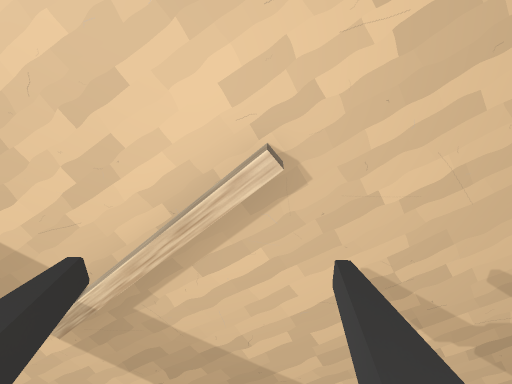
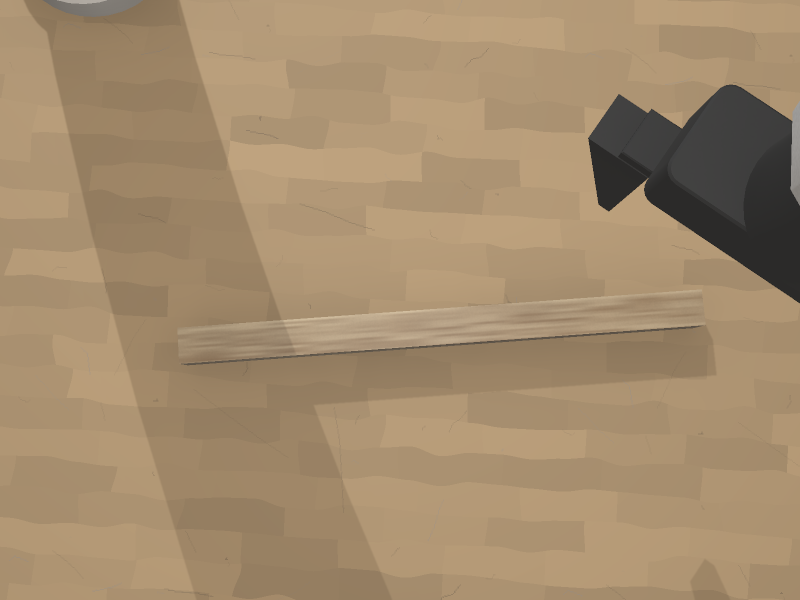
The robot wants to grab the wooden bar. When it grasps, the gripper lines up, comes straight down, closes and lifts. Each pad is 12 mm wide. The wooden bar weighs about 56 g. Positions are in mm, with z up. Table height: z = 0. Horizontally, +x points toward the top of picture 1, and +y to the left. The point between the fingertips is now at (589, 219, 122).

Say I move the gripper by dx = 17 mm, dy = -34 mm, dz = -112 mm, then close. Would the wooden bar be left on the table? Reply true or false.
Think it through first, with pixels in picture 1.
Open fingertips: (218, 148) and (352, 147)
Their height above the table: 11 mm
Way in: clear.
The fingers overlap it by 9 mm from their tips.
They only catch its edge, so the first finger pushes it aside.
Answer: true
